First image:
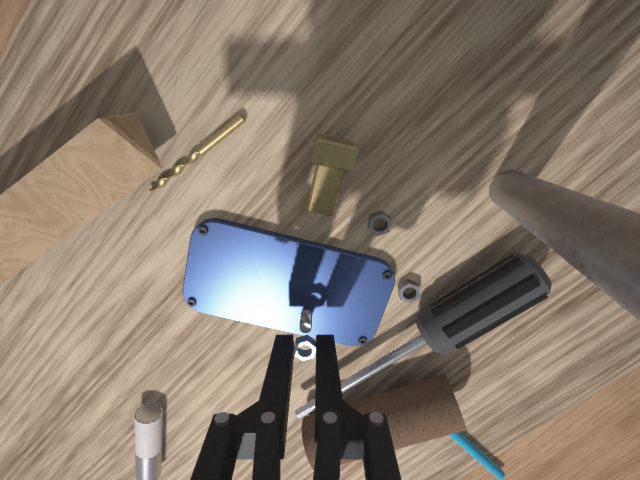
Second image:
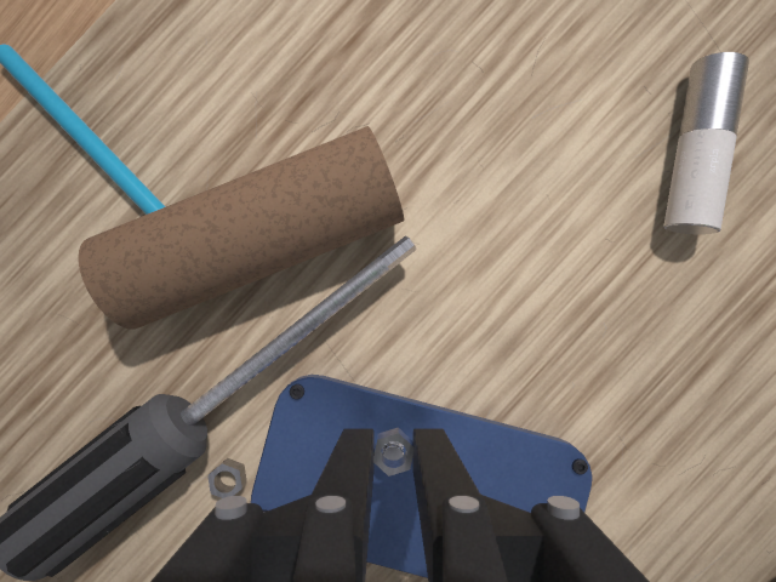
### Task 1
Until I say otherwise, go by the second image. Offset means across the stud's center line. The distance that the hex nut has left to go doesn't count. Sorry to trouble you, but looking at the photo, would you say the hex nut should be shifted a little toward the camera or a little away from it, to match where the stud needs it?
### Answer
away
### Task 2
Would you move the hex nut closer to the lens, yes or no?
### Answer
No
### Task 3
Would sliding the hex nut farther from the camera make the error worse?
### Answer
No
